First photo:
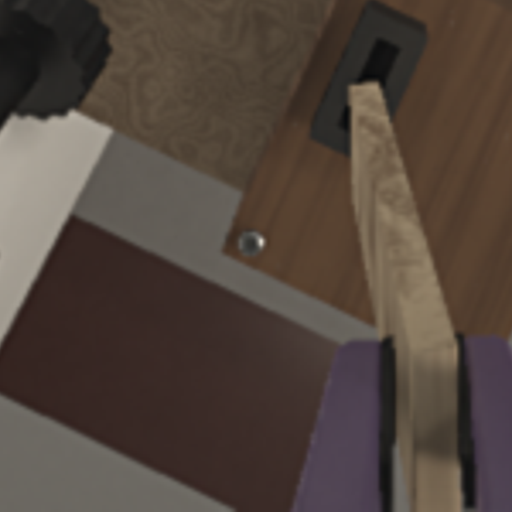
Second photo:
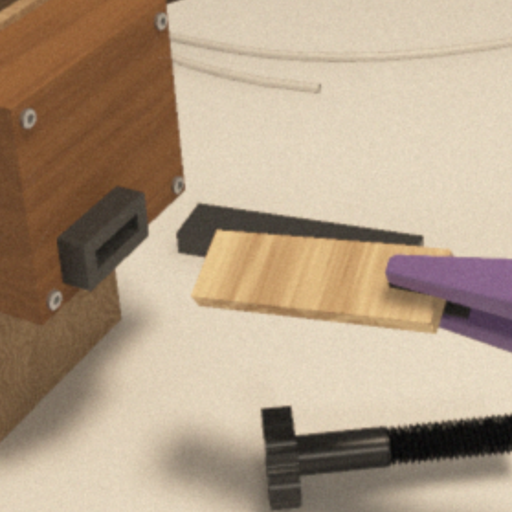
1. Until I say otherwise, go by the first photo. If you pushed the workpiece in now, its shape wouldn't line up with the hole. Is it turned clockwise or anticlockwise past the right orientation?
It's turned anticlockwise past it.
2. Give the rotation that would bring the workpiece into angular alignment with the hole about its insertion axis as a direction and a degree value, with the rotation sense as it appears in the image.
clockwise 27 deg
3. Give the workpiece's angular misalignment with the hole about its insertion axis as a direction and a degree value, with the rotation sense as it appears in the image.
anticlockwise 27 deg
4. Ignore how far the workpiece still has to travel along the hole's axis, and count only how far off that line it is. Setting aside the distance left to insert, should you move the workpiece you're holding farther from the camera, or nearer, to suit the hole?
Farther
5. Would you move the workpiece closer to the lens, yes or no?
No
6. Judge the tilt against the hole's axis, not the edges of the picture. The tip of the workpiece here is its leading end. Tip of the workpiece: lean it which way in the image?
Right
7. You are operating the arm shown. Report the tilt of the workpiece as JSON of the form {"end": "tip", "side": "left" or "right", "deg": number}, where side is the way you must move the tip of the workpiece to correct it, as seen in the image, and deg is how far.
{"end": "tip", "side": "right", "deg": 9}
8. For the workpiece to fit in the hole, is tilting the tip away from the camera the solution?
Yes
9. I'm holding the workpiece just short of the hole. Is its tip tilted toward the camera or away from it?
Toward the camera.
